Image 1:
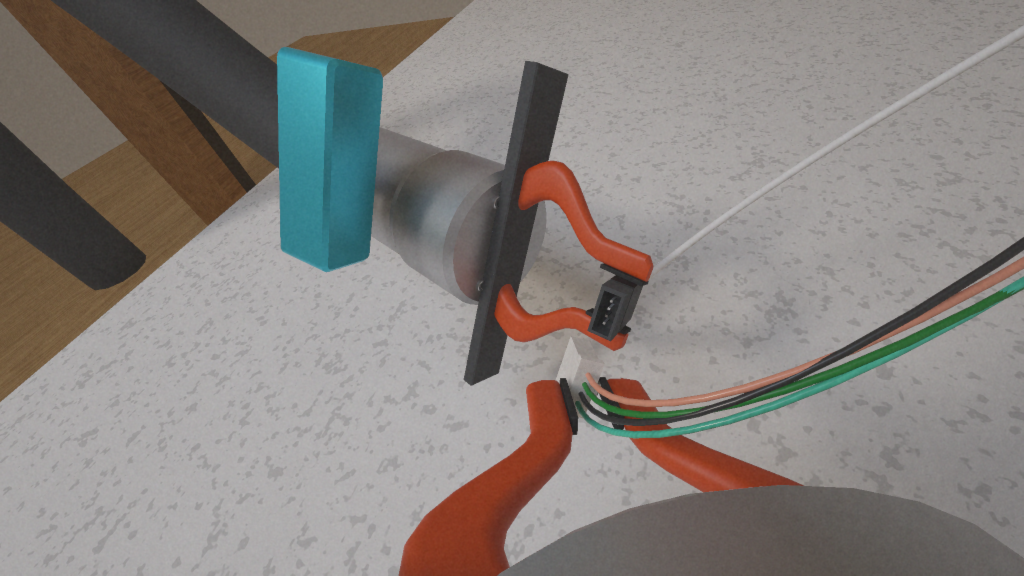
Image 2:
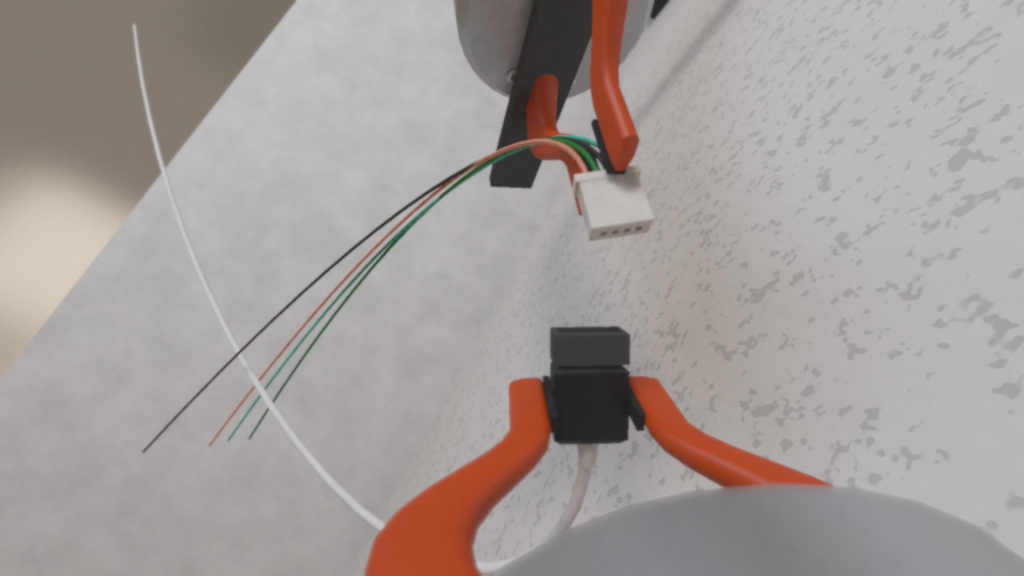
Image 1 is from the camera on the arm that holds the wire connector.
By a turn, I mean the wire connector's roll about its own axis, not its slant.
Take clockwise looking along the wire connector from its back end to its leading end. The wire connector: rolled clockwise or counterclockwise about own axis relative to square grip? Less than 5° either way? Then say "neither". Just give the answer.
clockwise
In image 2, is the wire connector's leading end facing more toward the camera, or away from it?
toward
